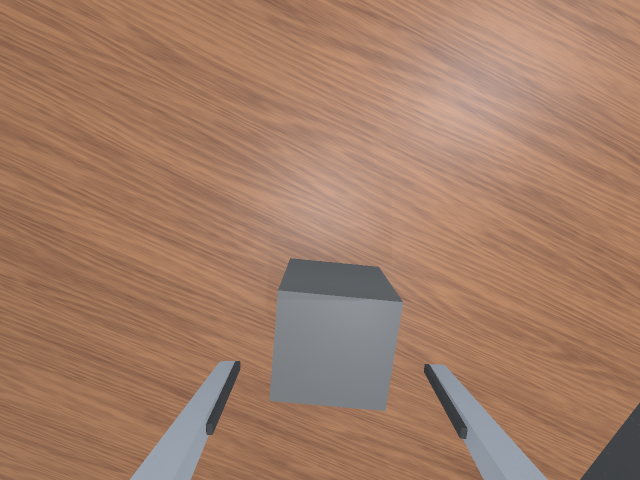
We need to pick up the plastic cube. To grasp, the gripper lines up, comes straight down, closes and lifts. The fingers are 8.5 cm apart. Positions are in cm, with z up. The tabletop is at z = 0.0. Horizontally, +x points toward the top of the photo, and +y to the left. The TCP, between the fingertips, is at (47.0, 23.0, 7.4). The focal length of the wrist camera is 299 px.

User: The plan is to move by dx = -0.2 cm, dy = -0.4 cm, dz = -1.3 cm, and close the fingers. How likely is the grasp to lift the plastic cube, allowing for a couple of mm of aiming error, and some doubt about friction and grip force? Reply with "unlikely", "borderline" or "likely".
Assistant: borderline

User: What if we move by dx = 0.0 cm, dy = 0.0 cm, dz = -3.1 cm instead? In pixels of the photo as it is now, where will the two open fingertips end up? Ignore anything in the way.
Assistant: (254, 331) and (405, 334)

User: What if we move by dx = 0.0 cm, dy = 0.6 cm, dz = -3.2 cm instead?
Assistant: (243, 331) and (393, 333)
